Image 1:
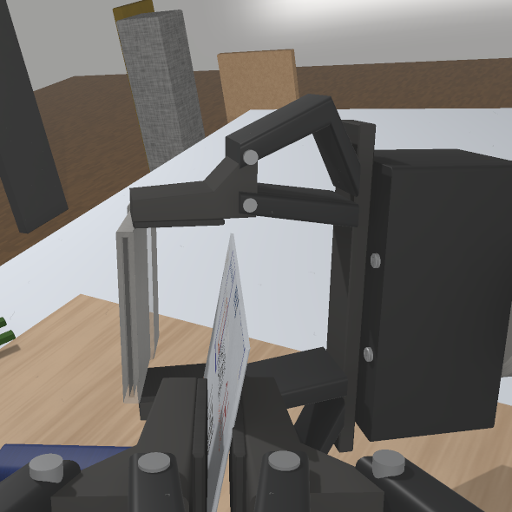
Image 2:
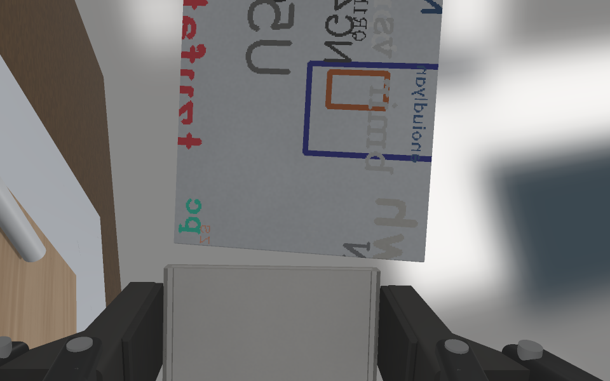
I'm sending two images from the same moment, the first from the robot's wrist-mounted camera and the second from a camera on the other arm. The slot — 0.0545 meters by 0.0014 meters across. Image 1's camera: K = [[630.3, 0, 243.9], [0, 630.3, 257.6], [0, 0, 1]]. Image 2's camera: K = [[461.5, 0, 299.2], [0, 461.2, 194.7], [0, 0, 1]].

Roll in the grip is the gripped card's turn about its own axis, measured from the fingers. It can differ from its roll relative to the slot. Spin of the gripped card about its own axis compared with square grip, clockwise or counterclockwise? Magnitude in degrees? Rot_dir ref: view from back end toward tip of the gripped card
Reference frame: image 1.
10 degrees clockwise

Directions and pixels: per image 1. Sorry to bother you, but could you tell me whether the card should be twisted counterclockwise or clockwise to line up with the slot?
Counterclockwise

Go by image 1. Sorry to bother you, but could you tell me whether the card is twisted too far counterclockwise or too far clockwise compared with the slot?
Clockwise

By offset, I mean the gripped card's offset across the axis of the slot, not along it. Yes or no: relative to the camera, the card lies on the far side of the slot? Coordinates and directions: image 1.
No

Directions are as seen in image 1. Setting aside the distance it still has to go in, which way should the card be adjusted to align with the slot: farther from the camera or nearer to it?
Farther

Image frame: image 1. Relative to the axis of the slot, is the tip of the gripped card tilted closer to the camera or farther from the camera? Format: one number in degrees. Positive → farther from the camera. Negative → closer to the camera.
+2

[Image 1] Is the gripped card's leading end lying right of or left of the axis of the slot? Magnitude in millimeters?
26.5 mm right

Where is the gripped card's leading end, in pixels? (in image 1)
(215, 318)

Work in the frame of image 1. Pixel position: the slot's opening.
(128, 321)

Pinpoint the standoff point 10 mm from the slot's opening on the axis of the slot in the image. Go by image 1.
(123, 333)

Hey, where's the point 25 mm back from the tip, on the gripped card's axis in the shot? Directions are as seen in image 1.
(216, 351)

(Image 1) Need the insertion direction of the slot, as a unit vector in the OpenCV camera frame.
[-0.04, -0.28, 0.96]

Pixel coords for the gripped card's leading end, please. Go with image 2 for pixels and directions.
(295, 252)

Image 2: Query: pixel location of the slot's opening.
(273, 267)

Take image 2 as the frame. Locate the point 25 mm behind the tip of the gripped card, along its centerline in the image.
(301, 135)

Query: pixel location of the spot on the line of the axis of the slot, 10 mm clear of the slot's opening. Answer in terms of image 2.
(274, 231)

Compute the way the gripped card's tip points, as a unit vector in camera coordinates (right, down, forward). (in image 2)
[-0.05, 1.00, 0.06]

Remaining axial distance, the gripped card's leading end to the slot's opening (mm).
9.3 mm

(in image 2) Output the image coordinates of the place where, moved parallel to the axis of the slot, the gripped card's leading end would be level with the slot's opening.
(294, 295)

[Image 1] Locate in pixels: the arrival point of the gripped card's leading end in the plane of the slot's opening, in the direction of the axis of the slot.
(216, 307)
